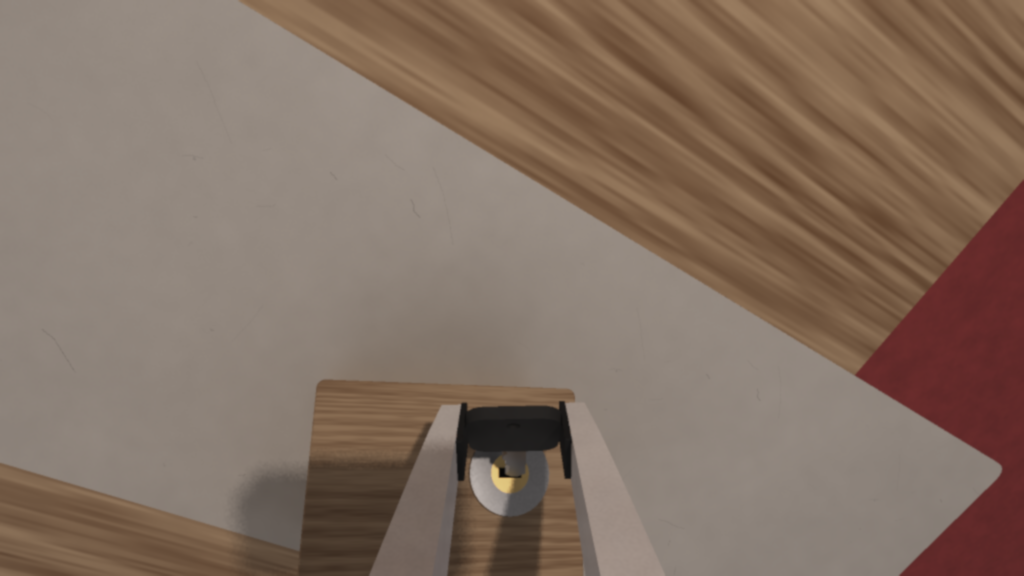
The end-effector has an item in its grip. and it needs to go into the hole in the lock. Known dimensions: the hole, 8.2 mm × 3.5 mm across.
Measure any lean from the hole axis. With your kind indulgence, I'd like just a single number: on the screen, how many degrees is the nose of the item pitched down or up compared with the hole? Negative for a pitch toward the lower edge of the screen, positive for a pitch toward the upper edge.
-12°
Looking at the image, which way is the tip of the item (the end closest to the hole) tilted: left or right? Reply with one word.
right
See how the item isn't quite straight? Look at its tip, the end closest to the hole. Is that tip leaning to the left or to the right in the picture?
Right
